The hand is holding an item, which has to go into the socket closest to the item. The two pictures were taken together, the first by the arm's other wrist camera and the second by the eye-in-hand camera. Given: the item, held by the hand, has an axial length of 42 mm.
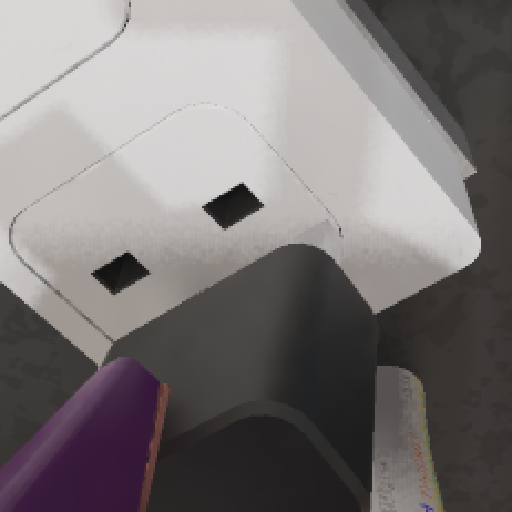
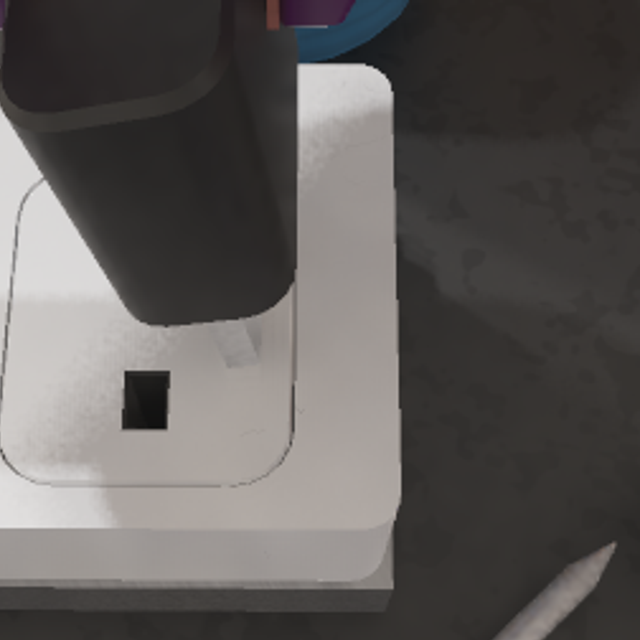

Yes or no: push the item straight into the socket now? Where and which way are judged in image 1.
No. Tilt the item's rear end 7° right and 7° to the far side, pivoting on its leading end. Shift the item 13.3 mm left and 3.0 mm to the near side. Then slide it straight in.
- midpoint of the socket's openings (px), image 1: (175, 240)
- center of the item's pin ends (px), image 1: (259, 270)
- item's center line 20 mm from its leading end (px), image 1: (231, 366)
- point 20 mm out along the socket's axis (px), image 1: (148, 352)
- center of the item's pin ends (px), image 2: (247, 264)
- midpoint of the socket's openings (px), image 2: (150, 317)
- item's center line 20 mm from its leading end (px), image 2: (201, 138)
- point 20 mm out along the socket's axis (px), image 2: (117, 199)
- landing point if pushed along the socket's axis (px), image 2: (247, 266)
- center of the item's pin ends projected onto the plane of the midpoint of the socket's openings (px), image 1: (259, 268)
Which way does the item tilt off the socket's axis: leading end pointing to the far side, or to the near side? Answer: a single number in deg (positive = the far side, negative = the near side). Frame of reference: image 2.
-2
